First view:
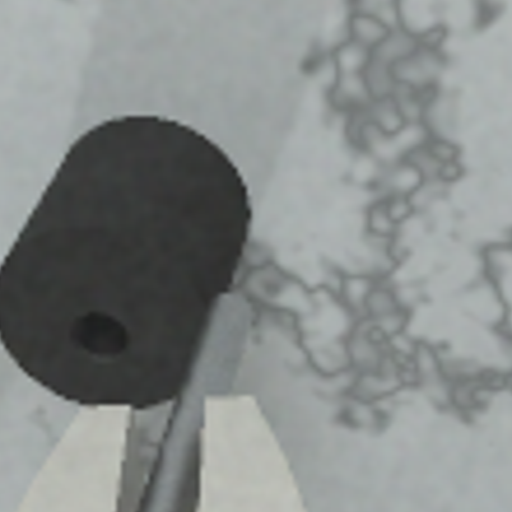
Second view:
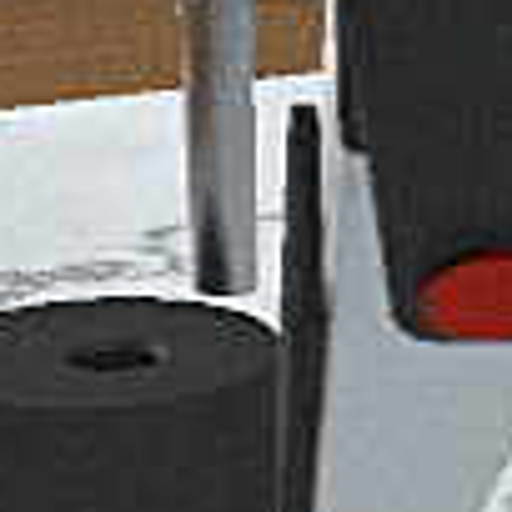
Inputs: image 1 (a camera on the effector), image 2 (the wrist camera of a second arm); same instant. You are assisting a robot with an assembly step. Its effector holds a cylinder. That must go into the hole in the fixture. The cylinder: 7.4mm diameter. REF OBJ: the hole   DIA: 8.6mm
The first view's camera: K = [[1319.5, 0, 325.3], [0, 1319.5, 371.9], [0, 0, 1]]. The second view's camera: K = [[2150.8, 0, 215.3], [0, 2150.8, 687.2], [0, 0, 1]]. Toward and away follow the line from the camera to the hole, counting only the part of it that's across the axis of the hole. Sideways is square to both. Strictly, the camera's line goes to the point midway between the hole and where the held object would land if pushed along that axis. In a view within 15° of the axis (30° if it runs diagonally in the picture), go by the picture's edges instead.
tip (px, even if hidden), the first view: (231, 311)
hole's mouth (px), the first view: (100, 338)
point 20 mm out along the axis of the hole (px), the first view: (66, 414)
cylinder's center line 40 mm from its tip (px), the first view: (176, 481)
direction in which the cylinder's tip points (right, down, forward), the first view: [0.13, -0.61, 0.78]
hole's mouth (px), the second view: (116, 354)
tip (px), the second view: (224, 290)
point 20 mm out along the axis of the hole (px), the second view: (104, 152)
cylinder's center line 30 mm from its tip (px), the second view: (215, 2)
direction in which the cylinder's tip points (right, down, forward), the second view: [0.03, 0.89, 0.45]
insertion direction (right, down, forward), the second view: [0.04, 0.89, 0.44]
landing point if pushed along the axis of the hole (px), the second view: (224, 292)
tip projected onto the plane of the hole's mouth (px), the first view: (231, 310)
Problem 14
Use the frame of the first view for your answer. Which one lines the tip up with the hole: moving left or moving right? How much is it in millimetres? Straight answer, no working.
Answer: left, 17.9 mm
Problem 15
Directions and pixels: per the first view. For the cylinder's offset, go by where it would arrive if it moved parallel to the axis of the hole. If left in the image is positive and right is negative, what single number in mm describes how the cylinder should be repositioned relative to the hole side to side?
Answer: +17.9 mm
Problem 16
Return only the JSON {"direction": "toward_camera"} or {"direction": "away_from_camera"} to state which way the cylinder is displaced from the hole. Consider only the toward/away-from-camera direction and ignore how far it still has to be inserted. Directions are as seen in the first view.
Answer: {"direction": "toward_camera"}
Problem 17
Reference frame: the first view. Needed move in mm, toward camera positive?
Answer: -14.9 mm
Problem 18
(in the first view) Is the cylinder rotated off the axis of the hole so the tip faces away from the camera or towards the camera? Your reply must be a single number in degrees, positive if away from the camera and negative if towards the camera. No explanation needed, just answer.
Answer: -1
